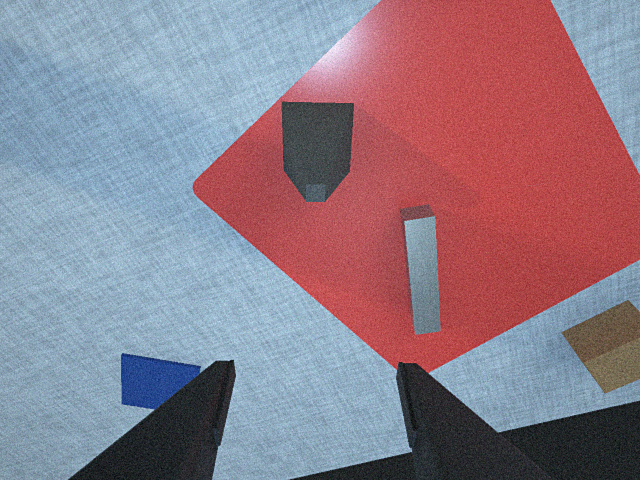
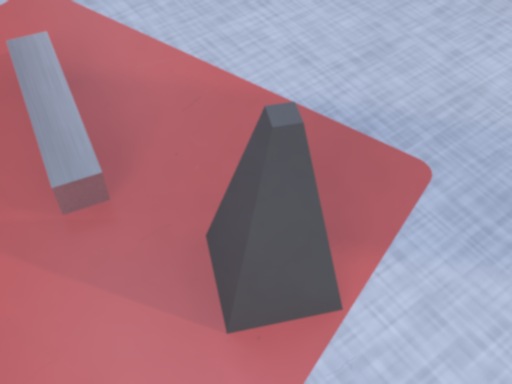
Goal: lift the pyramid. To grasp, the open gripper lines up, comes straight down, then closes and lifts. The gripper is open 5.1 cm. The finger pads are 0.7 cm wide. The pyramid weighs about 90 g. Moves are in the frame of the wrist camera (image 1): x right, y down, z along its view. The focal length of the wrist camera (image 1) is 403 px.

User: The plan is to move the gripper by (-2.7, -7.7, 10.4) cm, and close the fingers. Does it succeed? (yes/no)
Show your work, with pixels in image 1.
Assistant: Open fingertips: (225, 174) and (314, 176)
Their height above the table: 7.4 cm
Way in: a finger hits the pyramid at (314, 197).
Answer: no

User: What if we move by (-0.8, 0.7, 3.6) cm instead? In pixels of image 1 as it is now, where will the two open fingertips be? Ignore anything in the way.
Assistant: (233, 356) and (359, 358)

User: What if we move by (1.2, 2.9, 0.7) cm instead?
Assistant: (274, 449) and (427, 451)

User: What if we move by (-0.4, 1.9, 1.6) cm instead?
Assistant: (232, 405) and (376, 407)

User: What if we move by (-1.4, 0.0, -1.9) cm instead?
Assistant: (168, 388) and (358, 390)

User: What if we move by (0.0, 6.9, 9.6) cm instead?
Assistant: (271, 436) and (363, 437)

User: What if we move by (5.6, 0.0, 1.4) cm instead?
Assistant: (404, 354) and (549, 356)

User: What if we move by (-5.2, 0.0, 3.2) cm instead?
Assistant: (121, 341) and (250, 343)

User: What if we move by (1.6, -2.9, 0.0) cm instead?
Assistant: (287, 274) and (448, 276)
